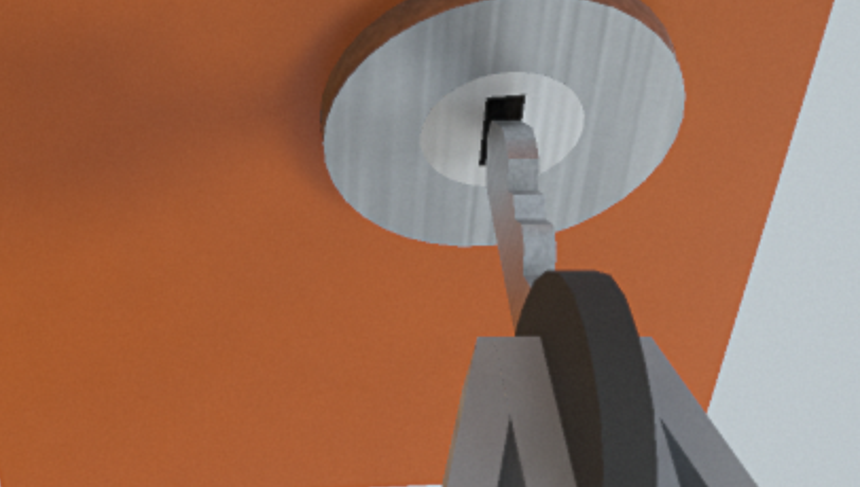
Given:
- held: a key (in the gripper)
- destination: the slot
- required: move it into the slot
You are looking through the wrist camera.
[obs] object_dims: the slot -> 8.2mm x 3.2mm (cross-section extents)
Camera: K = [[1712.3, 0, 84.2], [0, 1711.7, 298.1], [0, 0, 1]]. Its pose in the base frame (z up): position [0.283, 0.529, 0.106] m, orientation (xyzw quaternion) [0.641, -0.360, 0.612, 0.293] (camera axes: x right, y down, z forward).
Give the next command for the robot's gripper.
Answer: Turn the key 6 deg counterclockwise, as seen from its back end. Then slide it straight in.
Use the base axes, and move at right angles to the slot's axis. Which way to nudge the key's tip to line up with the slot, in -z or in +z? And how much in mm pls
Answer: -z, 0.2 mm
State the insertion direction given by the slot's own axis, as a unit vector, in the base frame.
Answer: [1.00, -0.07, 0.00]
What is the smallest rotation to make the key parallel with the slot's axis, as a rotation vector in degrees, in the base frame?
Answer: [0, 0, 0]
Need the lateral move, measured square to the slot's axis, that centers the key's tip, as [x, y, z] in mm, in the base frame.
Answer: [0.0, -0.2, -0.2]
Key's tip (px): [504, 130]
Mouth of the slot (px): [501, 130]
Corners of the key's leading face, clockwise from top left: [491, 120], [521, 120], [516, 139], [486, 139]
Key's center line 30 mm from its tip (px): [565, 426]
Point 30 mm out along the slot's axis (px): [565, 426]
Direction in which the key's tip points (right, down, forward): [0.01, -0.77, 0.63]
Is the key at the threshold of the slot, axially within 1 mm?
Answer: Yes
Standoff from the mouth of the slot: 0.2 mm
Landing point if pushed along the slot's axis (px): [503, 128]
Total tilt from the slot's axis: 0 deg
